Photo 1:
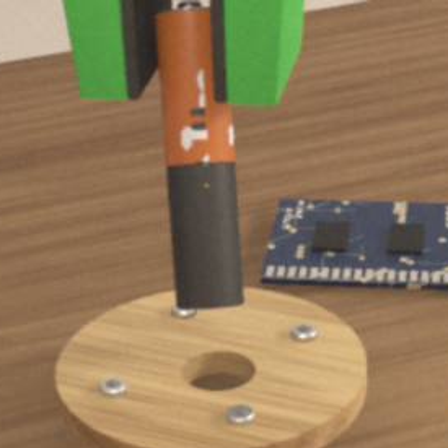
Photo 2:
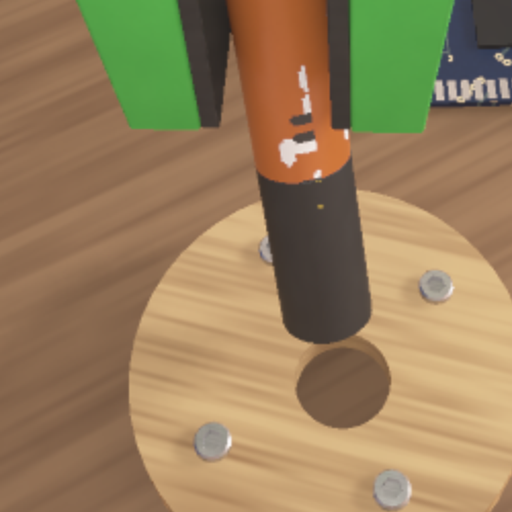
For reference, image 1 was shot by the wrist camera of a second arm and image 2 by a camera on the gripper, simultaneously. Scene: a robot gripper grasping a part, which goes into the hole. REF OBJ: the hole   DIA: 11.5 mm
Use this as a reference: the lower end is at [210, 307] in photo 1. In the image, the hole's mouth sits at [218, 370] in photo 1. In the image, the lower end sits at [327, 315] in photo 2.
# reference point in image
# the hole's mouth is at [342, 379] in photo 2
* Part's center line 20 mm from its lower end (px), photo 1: [201, 175]
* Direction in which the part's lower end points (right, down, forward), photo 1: [0.07, 0.98, 0.17]
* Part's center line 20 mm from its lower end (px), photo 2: [304, 168]
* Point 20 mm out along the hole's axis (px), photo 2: [340, 305]
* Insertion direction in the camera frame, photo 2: [0.02, 0.66, 0.75]
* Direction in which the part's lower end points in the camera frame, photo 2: [0.13, 0.91, 0.39]
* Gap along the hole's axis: 8.8 mm
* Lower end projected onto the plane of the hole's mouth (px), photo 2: [329, 346]
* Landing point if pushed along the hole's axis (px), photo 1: [212, 356]

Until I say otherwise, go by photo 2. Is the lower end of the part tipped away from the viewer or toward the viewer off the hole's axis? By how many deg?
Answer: 26° toward

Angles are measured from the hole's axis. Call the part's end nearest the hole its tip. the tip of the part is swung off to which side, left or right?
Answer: right

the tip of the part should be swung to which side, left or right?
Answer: left

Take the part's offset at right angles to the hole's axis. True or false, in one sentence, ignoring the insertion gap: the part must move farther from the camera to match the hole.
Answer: False, it must not move farther from the camera.

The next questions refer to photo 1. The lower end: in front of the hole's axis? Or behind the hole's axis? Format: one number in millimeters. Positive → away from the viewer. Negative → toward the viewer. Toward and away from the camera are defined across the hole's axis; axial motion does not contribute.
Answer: +4.3

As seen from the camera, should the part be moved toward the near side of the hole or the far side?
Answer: near

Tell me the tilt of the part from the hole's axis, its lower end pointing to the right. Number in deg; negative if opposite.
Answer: +1
